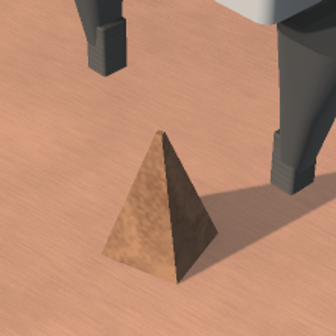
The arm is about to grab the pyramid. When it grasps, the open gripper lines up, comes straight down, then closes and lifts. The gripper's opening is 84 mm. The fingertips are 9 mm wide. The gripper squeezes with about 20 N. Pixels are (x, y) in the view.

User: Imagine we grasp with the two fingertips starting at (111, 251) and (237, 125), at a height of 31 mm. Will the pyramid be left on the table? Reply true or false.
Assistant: false
